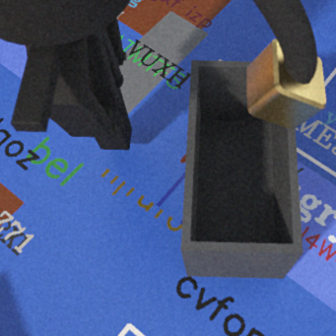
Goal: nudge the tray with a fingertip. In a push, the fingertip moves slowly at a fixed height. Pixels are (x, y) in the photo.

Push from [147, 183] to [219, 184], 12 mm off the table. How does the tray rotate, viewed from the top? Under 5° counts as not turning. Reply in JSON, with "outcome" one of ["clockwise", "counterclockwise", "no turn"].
{"outcome": "no turn"}

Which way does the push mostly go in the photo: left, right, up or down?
right
